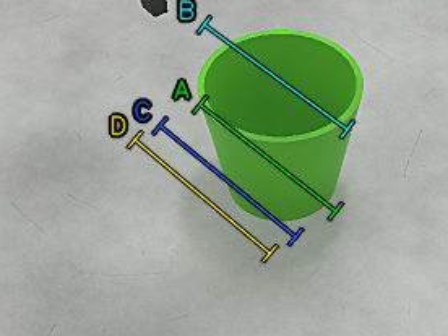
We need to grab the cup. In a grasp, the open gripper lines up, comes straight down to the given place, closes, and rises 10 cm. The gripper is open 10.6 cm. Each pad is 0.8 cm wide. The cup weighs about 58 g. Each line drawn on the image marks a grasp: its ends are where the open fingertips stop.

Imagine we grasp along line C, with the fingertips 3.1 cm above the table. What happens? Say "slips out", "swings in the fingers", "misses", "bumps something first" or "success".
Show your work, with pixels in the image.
Open fingertips: [160, 125] and [295, 236]
Way in: clear.
The fingers overlap it by 4.1 cm from their tips.
They meet a corner or a slope.
That's too steep for friction to hold.
Answer: slips out
